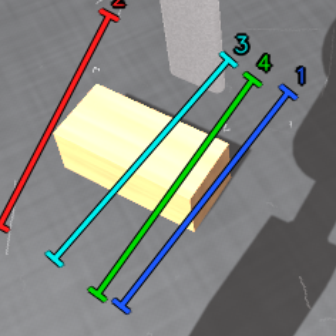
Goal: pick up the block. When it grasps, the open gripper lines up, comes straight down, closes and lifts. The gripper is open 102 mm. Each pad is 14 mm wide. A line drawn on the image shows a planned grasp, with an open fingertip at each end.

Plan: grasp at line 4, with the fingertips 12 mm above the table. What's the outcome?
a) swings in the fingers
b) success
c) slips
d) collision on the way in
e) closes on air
b
